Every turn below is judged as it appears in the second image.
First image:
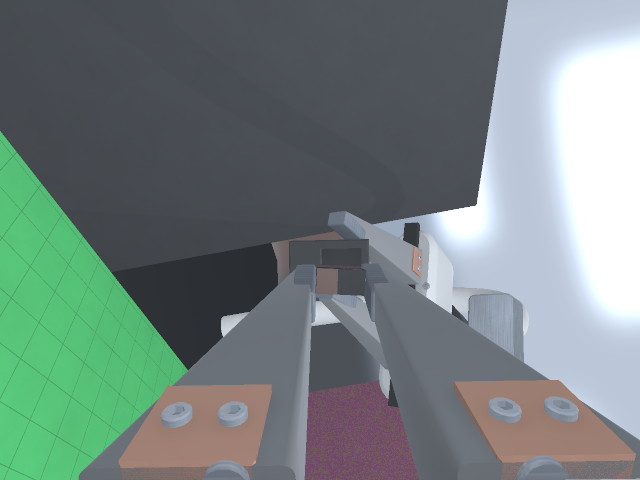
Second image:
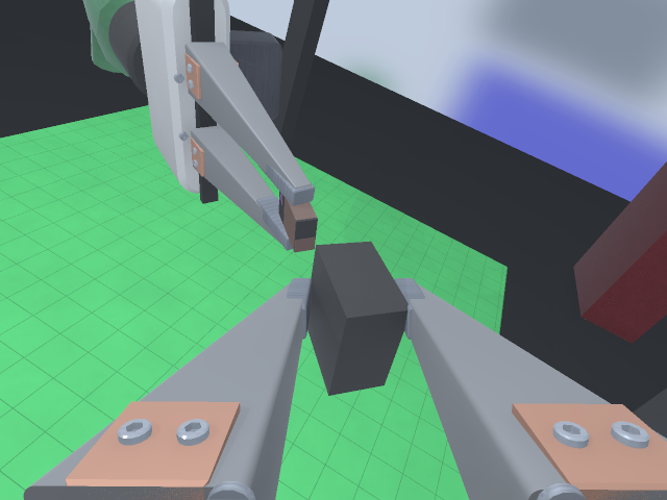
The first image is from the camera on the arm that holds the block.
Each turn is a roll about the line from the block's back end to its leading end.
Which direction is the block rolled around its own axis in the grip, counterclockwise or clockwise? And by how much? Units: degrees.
4° counterclockwise
